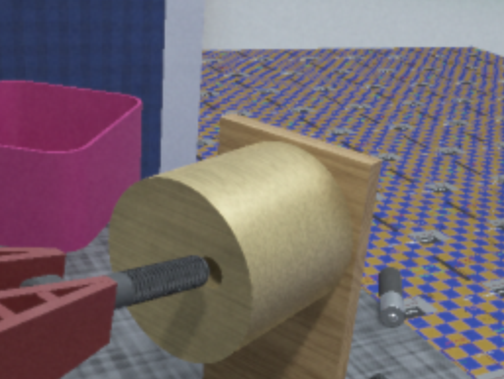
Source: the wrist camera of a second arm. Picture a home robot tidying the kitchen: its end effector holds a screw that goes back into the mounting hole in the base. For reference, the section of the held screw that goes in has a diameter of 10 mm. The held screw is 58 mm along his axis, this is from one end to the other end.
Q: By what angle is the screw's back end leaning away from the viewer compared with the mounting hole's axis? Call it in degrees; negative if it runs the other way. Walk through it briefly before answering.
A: Tip at (197, 270)
30 mm back along its center line: (121, 289)
If it were straight, that would be at (123, 306)
The difference has a component of 4.7 px toward the viewer
At about 2.24 px/mm, that's 4.7 / 2.24 = 2.1 mm
Its back end leans asin(2.1 / 30) = 4° that way, so its tip points away from the viewer
Answer: -4
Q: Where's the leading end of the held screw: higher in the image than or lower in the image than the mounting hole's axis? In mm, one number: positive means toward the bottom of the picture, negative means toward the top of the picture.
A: -2.0
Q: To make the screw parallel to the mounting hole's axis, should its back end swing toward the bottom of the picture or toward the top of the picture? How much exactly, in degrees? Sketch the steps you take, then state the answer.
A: Tip at (197, 270)
30 mm back along its center line: (121, 289)
If it were straight, that would be at (123, 306)
The difference has a component of 15.9 px toward the top of the picture
At about 3.71 px/mm, that's 15.9 / 3.71 = 4.3 mm
Its back end leans asin(4.3 / 30) = 8° that way, so its tip points toward the bottom of the picture
Answer: Down, 8 deg
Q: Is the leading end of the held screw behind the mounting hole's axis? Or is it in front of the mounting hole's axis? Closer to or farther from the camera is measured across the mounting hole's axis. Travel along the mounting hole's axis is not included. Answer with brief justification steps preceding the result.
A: Tip at (197, 270), mounting hole at (209, 272)
Gap along the axis ≈ 7.2 mm
Pushed straight in, it lands at (213, 263)
Its miss has a component of 7.4 px toward the viewer
Scale that way ≈ 2.22 px/mm
Offset = 7.4 / 2.22 = 3.3 mm
Answer: In front
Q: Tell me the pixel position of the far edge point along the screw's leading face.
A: (187, 275)
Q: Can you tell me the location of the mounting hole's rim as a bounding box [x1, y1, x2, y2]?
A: [197, 256, 222, 288]
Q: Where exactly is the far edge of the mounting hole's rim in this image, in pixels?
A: (199, 277)
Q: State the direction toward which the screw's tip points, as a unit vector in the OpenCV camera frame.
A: [0.61, -0.14, 0.78]
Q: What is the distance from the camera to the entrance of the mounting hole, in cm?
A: 23.3 cm
